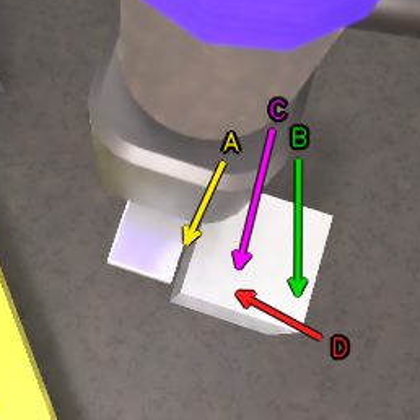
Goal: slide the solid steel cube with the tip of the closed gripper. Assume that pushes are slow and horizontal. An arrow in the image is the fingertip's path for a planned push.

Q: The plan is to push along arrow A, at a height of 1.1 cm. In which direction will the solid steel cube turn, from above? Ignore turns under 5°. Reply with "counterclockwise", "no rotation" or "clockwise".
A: counterclockwise

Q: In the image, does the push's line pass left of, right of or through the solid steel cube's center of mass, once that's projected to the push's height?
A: Left of it

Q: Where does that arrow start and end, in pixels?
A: From (222, 163) to (186, 242)
